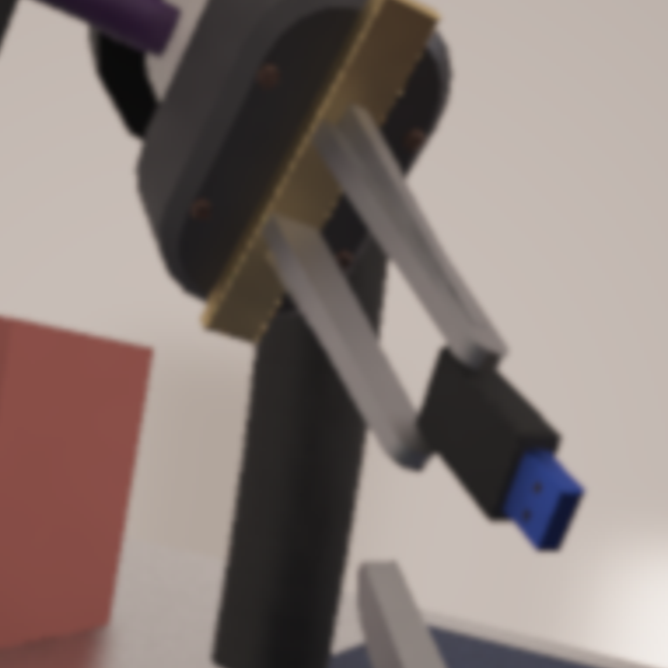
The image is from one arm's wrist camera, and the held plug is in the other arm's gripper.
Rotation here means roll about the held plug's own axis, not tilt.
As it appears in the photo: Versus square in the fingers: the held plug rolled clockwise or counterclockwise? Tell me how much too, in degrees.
Counterclockwise, 14.0°

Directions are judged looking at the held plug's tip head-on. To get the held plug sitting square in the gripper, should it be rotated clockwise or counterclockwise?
Clockwise

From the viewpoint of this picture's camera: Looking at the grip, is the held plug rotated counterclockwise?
Yes
